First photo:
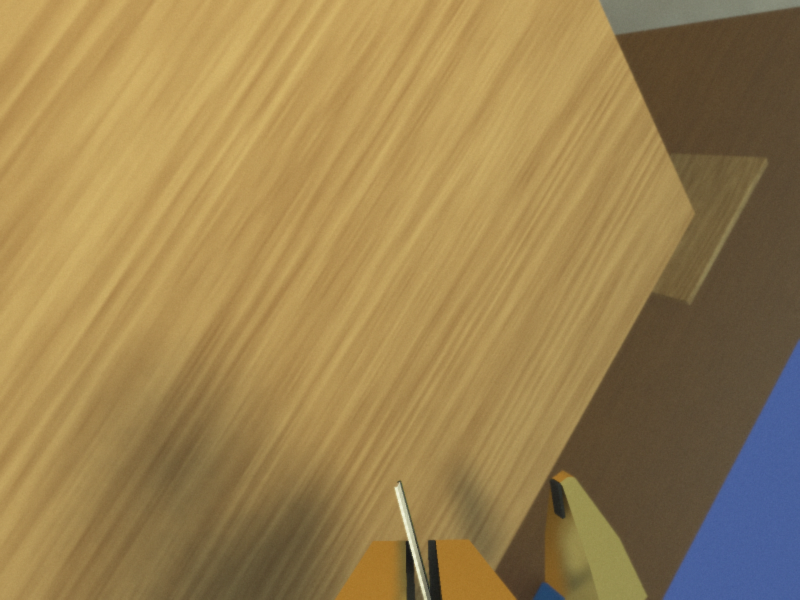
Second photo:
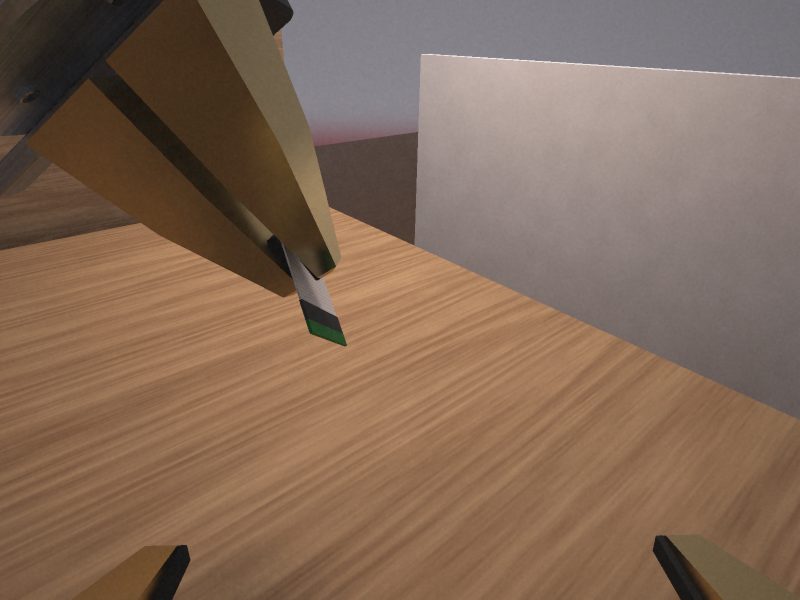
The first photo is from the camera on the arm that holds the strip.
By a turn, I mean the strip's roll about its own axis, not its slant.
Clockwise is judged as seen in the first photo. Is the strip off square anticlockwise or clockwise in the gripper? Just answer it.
anticlockwise
